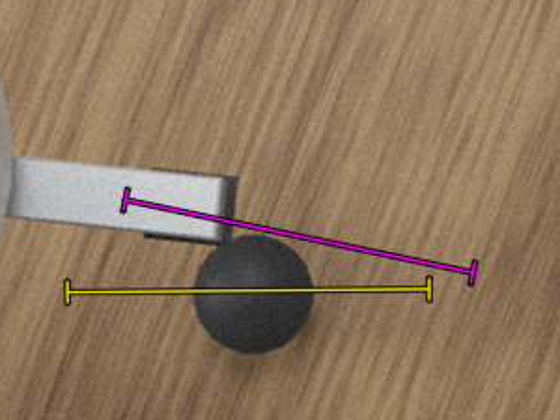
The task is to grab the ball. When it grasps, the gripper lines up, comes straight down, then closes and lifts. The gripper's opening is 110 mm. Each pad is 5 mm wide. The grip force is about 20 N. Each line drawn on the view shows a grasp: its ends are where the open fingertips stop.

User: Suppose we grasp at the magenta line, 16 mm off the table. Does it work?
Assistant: No
